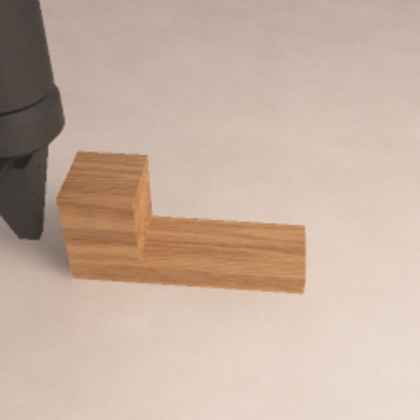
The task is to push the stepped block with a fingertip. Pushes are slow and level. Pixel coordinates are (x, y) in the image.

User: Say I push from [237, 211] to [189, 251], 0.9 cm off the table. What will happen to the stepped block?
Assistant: It slides, and turns clockwise by about 30° (seen from above).
